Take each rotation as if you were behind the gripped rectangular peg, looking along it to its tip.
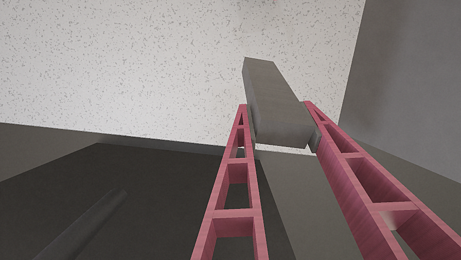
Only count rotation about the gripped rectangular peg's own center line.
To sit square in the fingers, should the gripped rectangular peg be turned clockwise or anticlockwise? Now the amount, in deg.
12° anticlockwise
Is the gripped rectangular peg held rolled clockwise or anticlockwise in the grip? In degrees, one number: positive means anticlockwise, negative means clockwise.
-12
